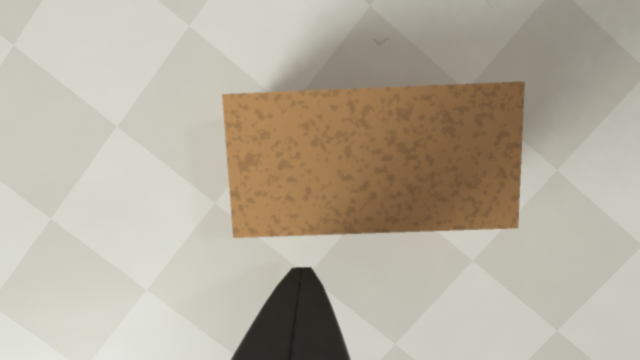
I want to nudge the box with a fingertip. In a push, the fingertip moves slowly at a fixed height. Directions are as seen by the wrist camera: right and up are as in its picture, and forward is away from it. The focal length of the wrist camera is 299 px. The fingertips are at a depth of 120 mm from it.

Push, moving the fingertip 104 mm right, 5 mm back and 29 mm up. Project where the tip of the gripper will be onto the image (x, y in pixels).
(572, 201)

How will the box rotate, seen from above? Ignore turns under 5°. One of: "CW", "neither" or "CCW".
neither
